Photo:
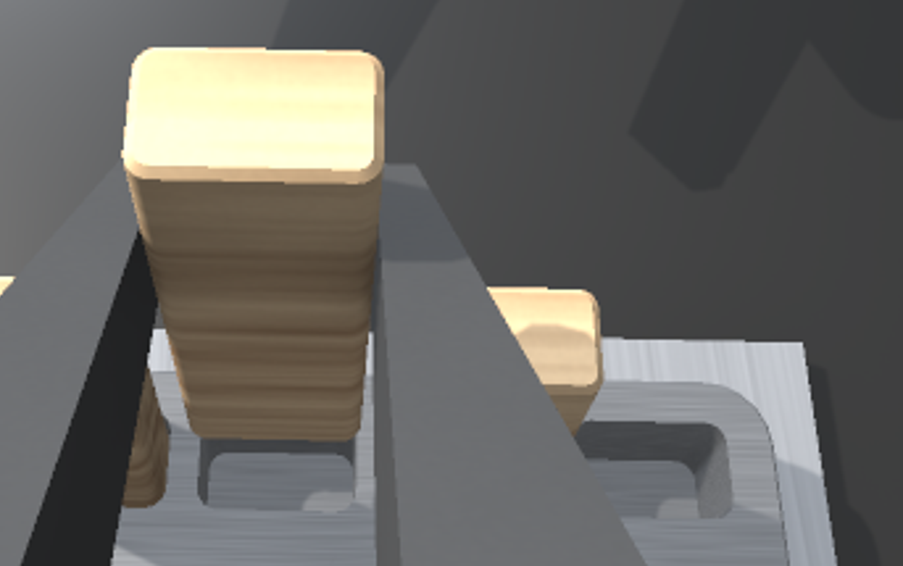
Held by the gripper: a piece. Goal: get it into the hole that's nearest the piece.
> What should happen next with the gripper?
It's lined up and straight, so guide it straight in.
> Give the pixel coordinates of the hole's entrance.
[277, 461]
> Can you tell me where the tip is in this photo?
[276, 391]
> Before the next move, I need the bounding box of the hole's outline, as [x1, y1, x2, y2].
[195, 412, 356, 512]
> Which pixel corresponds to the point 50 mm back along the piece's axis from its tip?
[262, 208]
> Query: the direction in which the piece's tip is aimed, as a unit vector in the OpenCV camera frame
[-0.02, 0.56, 0.83]
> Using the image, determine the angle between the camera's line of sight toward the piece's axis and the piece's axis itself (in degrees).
17°
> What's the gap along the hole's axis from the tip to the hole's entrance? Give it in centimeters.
Unclear from nearly end-on: about 2.30 to 4.40 cm. A side view would settle it.
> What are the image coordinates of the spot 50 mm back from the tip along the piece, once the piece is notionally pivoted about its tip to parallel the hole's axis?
[265, 209]
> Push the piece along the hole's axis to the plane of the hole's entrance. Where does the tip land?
[280, 460]
